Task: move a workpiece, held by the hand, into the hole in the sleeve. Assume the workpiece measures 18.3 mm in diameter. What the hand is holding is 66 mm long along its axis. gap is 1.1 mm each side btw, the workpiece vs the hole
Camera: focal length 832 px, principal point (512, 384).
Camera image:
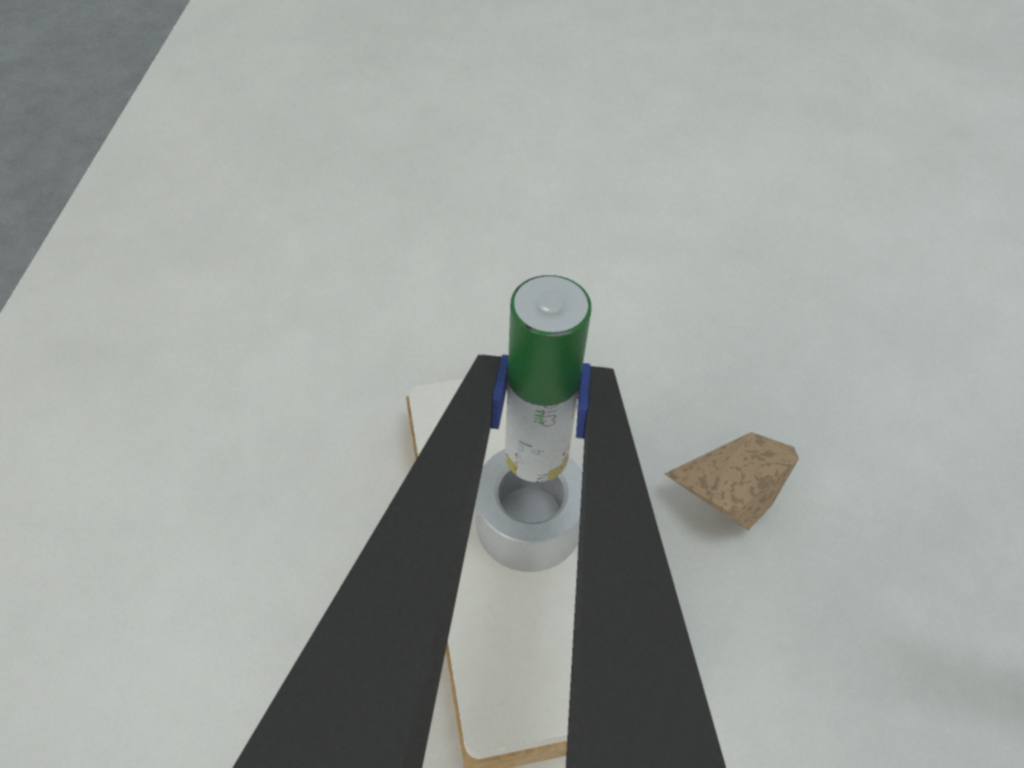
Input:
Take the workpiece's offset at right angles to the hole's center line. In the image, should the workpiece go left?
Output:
Yes

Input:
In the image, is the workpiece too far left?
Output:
No

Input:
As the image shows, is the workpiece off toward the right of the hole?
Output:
Yes
